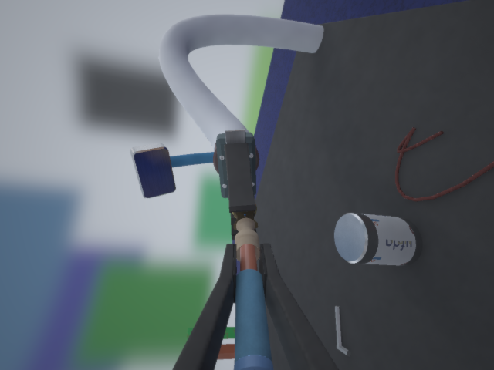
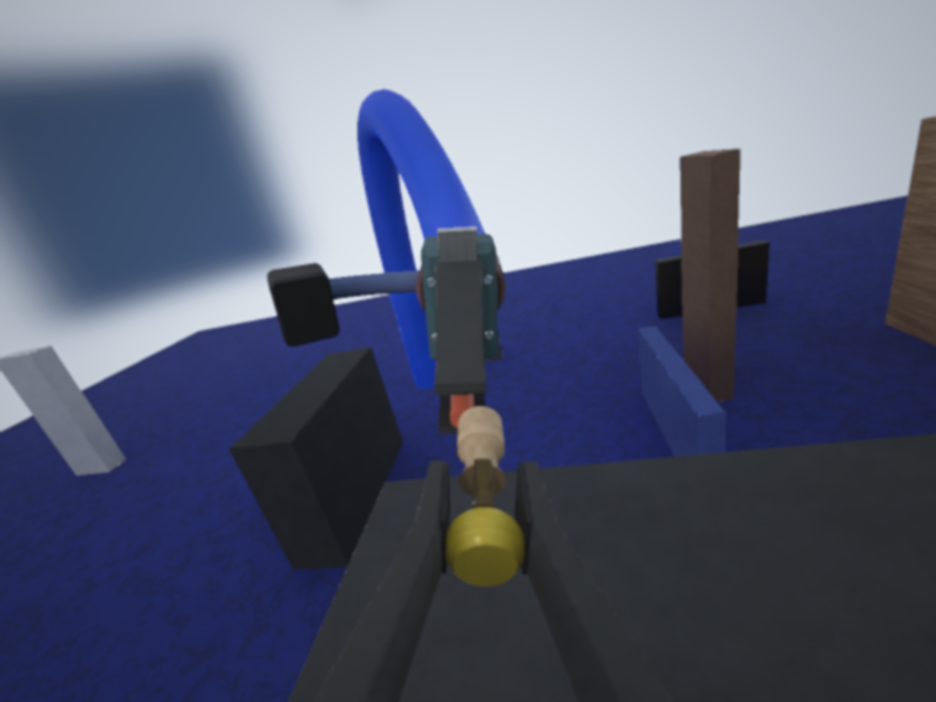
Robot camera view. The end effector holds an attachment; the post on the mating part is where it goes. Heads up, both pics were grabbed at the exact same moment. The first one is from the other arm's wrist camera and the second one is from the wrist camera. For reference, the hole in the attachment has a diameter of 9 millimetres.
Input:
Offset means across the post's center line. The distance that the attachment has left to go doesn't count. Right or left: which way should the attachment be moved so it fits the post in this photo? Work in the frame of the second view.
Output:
left
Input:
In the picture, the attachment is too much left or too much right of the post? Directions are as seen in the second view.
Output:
Too much right
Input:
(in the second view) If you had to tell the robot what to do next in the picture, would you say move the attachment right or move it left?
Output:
I'd say move it left.
